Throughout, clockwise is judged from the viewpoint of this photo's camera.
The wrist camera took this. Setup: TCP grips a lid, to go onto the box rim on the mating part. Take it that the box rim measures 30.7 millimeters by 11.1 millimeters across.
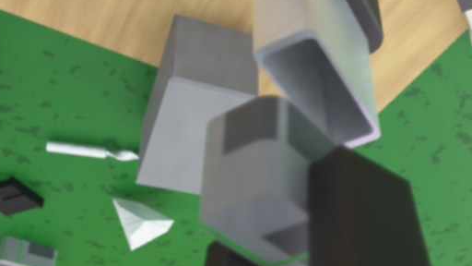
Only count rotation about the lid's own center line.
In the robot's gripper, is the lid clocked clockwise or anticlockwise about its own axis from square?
Clockwise

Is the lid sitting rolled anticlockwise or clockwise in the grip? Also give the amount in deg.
Clockwise, 16°
